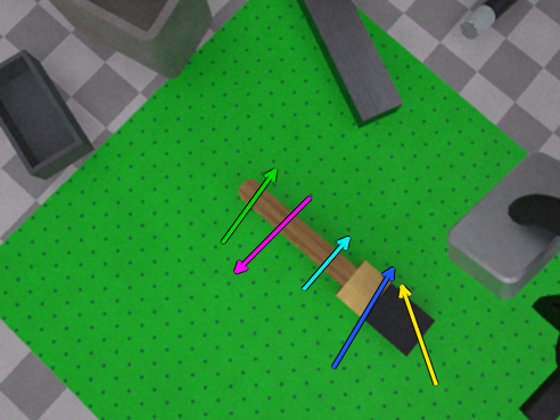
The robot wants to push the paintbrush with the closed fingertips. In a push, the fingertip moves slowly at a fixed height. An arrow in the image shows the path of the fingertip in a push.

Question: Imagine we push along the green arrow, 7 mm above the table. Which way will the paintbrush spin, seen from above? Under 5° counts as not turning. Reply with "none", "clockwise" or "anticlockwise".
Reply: clockwise
